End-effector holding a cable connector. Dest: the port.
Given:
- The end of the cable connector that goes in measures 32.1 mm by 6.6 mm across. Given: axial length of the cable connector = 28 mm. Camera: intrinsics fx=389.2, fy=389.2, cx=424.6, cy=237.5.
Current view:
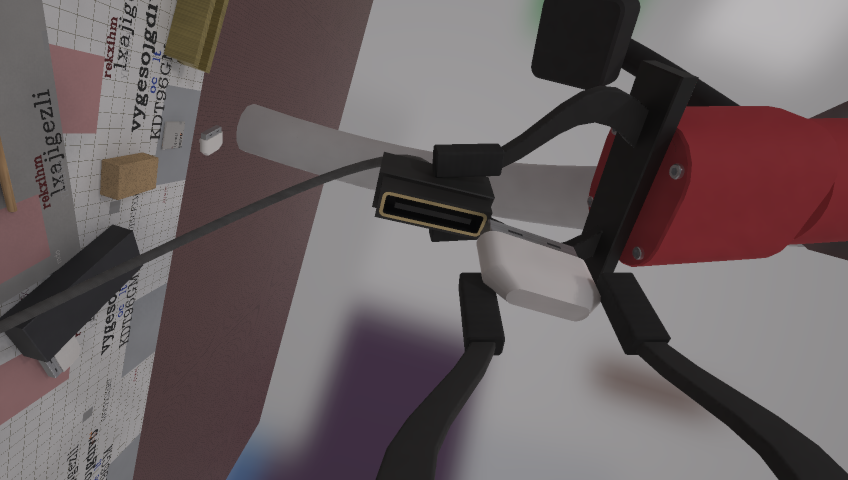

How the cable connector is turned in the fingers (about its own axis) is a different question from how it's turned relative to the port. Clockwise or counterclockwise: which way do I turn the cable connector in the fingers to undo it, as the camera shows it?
counterclockwise
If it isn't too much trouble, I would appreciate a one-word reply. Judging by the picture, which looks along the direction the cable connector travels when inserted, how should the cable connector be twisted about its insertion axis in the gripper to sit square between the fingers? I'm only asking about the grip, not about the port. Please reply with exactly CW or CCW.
CCW
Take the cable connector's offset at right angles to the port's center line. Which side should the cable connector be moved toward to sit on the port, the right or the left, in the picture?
left
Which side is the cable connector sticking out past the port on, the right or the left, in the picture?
right
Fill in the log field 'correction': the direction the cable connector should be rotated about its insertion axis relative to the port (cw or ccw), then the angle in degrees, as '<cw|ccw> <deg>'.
ccw 6.9
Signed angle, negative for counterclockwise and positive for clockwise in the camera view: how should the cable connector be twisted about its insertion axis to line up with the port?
-6.9°
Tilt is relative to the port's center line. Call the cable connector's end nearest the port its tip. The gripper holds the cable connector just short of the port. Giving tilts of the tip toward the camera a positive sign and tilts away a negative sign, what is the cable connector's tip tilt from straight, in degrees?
+4.6°
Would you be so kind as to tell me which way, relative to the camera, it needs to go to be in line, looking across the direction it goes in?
Toward the camera
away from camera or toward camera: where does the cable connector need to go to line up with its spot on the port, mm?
toward camera, 15.0 mm
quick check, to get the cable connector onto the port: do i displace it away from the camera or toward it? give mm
toward the camera, 15.0 mm
